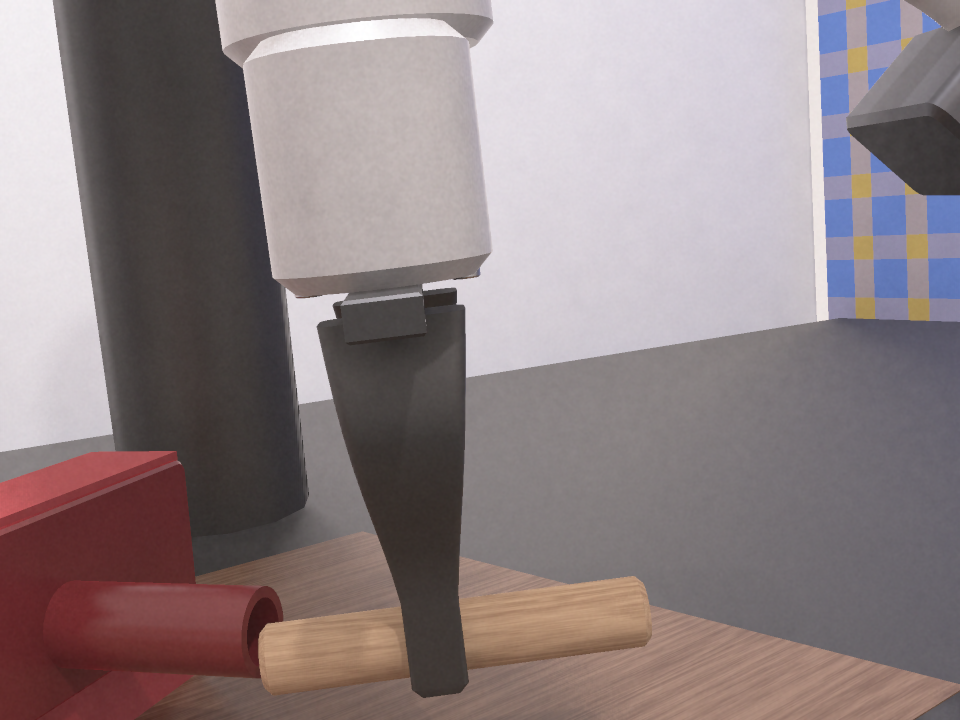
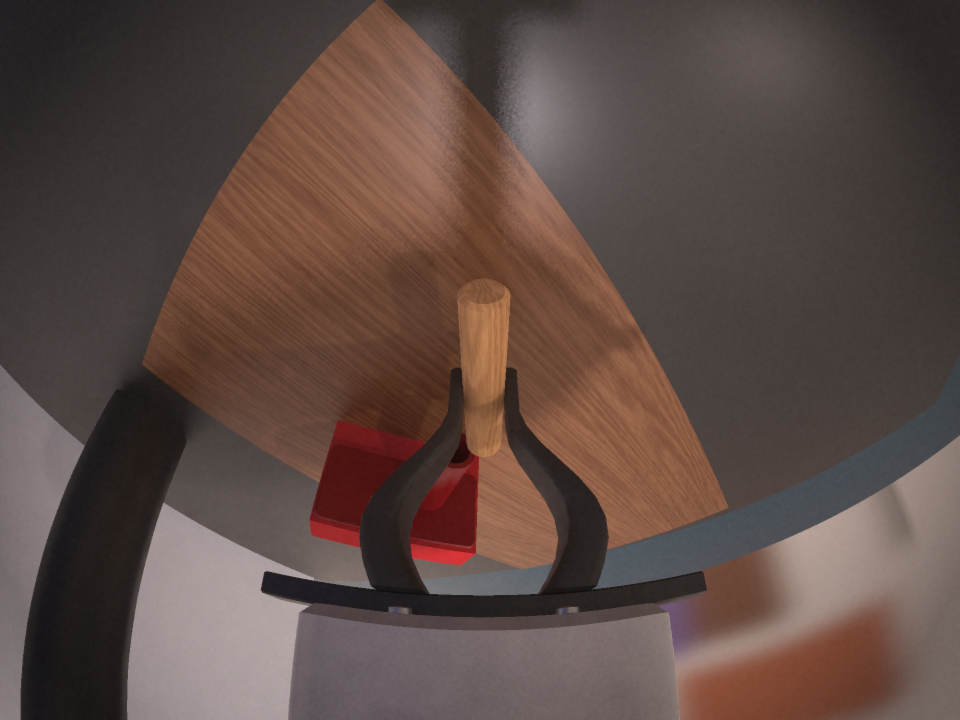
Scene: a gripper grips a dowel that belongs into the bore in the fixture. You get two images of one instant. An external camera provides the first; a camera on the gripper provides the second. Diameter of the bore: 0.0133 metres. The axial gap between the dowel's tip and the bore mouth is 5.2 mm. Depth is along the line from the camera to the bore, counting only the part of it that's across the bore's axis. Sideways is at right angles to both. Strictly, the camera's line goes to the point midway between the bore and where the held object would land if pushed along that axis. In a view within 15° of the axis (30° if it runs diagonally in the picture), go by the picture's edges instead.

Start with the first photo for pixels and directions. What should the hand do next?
Swing the dowel's tail end 10° down in the image and 18° closer to the camera, pivoting on its tip. Shift the dowel 5.2 mm up in the image and 9.1 mm farther from the camera. Then push it straight in.
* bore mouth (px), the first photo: (263, 631)
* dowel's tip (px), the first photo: (263, 660)
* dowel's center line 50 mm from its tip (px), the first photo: (530, 625)
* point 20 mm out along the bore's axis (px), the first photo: (358, 635)
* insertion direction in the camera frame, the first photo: [-0.95, 0.03, 0.30]
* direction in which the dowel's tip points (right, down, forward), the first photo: [-0.99, 0.12, -0.04]
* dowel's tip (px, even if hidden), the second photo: (483, 443)
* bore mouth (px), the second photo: (453, 448)
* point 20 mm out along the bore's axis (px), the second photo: (470, 419)
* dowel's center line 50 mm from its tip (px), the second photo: (483, 353)
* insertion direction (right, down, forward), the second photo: [-0.34, 0.68, 0.65]
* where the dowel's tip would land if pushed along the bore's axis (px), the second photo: (479, 450)
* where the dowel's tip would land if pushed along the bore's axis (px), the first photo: (238, 659)
